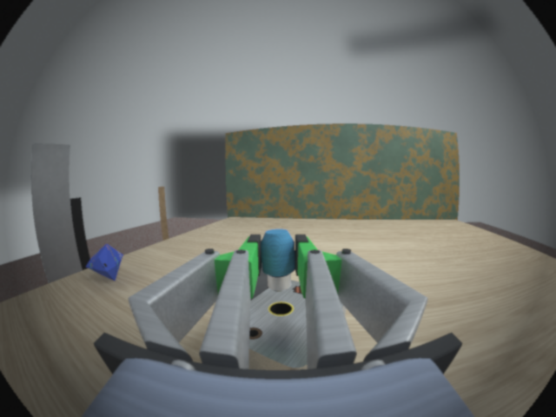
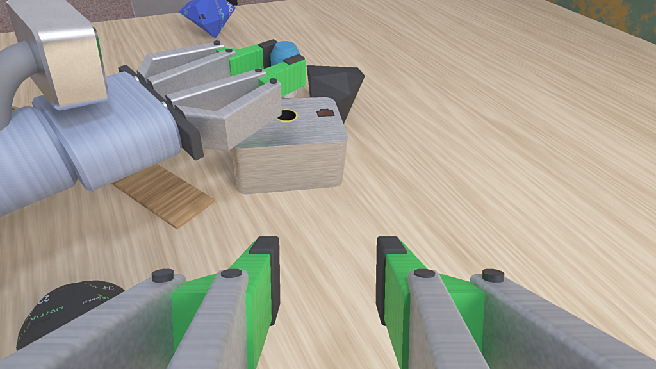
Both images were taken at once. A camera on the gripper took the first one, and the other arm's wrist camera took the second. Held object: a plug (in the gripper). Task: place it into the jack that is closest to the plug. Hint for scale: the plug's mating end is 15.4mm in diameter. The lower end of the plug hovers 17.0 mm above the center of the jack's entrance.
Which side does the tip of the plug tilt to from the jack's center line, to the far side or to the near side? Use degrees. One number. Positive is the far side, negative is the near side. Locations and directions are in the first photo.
-1
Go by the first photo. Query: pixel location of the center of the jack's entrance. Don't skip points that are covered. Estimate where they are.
(280, 308)
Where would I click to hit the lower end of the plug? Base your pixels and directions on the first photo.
(279, 287)
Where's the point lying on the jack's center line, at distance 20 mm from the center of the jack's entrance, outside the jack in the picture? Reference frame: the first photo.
(280, 284)
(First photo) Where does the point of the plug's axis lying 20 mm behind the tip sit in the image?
(278, 260)
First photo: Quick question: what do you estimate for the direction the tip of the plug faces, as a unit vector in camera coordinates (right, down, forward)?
[0.05, 0.99, 0.10]
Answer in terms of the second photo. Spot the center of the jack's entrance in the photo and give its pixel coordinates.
(286, 115)
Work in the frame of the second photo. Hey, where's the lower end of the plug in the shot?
(286, 95)
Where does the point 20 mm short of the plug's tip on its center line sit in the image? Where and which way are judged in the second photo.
(285, 70)
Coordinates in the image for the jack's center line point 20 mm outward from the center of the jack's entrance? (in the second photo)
(285, 92)
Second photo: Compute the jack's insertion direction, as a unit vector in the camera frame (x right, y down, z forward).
[-0.06, 0.73, 0.68]
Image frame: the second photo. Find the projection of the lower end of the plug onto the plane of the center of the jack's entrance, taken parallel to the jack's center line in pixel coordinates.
(286, 114)
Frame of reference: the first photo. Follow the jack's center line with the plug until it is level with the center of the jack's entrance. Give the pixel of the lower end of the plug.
(280, 308)
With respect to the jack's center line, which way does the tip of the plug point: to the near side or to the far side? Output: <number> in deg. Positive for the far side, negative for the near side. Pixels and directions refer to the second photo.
-2
